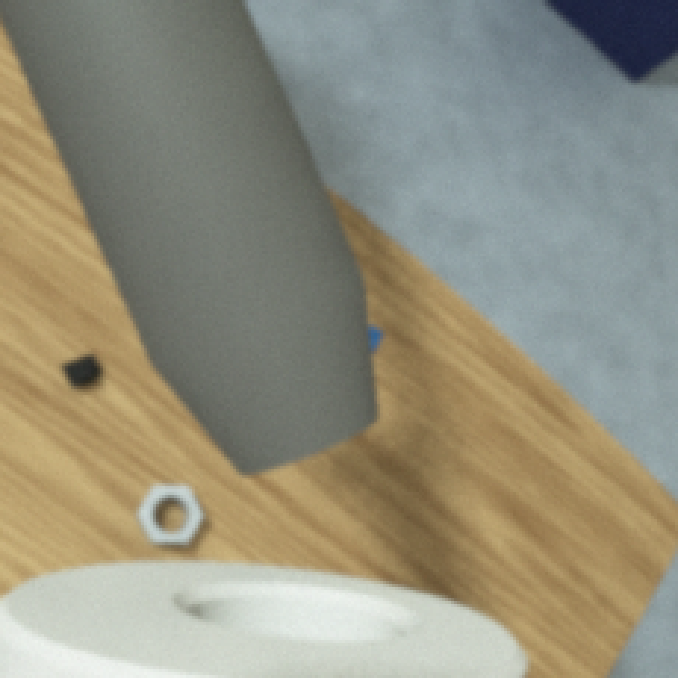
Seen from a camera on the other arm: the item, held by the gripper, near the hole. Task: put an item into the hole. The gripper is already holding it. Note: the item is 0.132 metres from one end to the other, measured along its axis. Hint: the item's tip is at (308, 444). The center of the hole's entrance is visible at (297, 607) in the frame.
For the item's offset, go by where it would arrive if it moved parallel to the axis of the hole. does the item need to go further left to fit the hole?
no

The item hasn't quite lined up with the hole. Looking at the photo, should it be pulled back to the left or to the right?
It should be pulled back to the right.

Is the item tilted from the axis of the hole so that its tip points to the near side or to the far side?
Far side

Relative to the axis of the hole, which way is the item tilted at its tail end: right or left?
Left

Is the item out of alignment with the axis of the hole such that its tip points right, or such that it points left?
Right
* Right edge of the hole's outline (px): (407, 619)
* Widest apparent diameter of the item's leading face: 151 px
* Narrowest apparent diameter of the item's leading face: 22 px
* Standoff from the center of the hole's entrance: 23.4 mm
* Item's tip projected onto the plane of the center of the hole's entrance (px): (291, 607)
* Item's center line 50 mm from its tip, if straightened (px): (347, 100)
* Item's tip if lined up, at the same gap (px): (314, 444)
